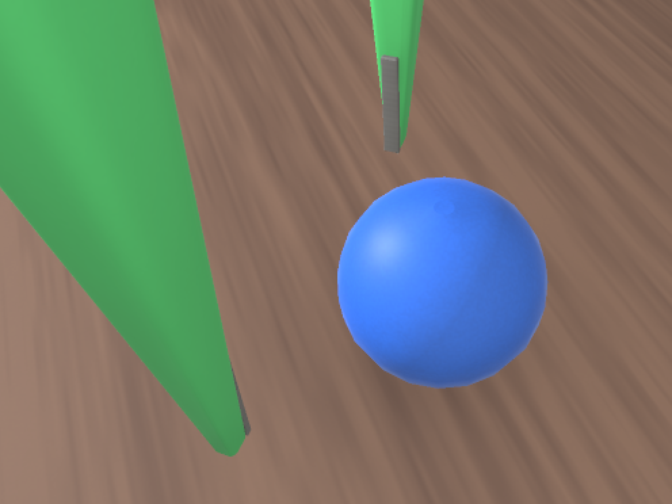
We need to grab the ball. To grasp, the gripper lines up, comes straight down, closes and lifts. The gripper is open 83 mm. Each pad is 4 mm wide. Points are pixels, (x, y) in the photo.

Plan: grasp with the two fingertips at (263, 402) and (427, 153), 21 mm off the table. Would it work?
No
